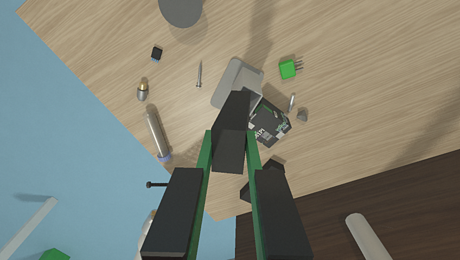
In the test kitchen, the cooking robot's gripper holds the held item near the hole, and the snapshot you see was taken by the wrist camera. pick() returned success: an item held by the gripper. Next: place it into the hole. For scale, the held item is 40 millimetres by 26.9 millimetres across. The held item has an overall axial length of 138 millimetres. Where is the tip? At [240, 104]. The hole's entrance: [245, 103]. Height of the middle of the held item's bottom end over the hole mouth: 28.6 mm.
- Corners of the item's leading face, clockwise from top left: [231, 90], [251, 91], [249, 118], [230, 117]
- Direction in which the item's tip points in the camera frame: [0.12, -0.39, 0.91]
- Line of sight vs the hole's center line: 26 deg
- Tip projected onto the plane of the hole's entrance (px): [240, 96]

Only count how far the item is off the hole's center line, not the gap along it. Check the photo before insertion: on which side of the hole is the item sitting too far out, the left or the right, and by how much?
The left, 7.2 mm

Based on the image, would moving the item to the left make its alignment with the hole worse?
Yes

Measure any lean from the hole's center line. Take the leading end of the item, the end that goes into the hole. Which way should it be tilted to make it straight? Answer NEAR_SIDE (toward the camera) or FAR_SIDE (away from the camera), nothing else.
NEAR_SIDE

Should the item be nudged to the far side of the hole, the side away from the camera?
Yes

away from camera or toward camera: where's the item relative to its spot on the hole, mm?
toward camera, 11.2 mm

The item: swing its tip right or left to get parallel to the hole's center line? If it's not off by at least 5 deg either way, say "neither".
neither

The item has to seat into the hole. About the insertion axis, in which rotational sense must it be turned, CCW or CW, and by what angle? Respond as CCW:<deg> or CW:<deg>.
CW:26

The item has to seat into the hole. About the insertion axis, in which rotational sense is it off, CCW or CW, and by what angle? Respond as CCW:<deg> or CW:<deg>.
CCW:26
